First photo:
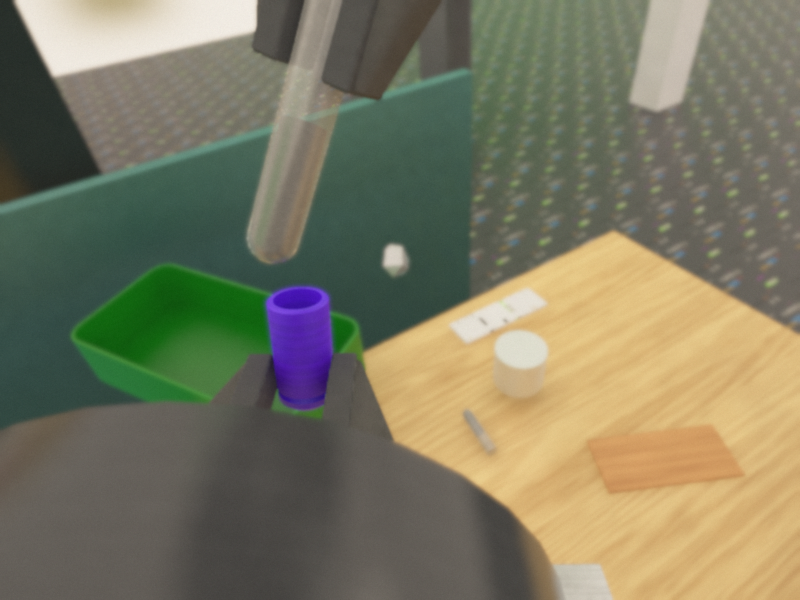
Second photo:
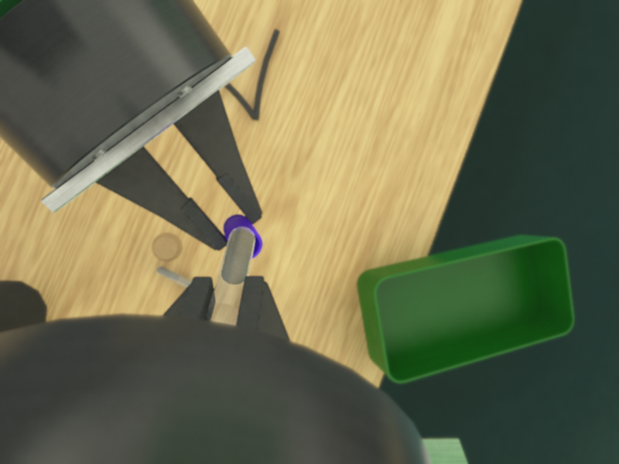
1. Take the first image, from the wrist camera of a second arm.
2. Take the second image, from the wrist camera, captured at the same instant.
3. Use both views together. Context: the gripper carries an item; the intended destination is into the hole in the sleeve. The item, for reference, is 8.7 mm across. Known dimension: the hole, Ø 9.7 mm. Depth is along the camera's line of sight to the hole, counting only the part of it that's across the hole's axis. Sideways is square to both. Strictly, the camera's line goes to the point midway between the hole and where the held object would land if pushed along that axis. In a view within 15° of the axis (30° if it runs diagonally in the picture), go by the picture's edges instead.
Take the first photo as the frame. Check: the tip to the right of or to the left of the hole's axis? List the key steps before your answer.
Tip at (267, 260), hole at (297, 298)
Gap along the axis ≈ 11.7 mm
Pushed straight in, it lands at (274, 319)
Its miss has a component of 24.9 px to the left
Scale that way ≈ 5.33 px/mm
Offset = 24.9 / 5.33 = 4.7 mm
Final answer: left

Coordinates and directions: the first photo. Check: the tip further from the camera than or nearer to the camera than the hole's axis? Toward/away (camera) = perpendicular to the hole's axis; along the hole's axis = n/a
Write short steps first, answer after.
The first photo: tip at (267, 260), hole at (297, 298)
The second photo: tip at (243, 233), hole at (246, 245)
Let g be the gap along the axis, d the offset away from the first photo's camera, and s the offset to the right in the first photo
s ≈ -4.7 mm
In the first photo it looks 7.2 mm out along the axis: 0.91 g + 0.42 d + 0.01 s = 7.2
In the second photo it looks -4.2 mm out along the axis: 0.37 g + 0.84 d + 0.38 s = -4.2
Solving: g = 11.7 mm, d = -8.0 mm
Final answer: nearer

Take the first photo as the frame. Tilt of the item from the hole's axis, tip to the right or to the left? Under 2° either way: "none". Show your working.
Tip at (267, 260)
30 mm back along its center line: (315, 85)
If it were straight, that would be at (244, 72)
The difference has a component of 68.6 px to the right
At about 6.79 px/mm, that's 68.6 / 6.79 = 10.1 mm
Its rear end leans asin(10.1 / 30) = 20° that way, so its tip points to the left
Final answer: left

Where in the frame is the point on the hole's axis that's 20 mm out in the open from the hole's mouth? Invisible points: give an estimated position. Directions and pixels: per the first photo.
(287, 200)

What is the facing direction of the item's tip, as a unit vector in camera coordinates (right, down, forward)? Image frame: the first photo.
[-0.34, 0.85, 0.40]

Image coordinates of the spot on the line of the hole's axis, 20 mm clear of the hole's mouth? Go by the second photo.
(257, 265)

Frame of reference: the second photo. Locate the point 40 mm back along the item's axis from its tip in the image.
(225, 310)

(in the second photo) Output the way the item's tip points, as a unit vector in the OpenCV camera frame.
[-0.03, -0.50, 0.87]

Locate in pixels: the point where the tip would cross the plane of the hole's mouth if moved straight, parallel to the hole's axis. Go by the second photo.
(238, 223)
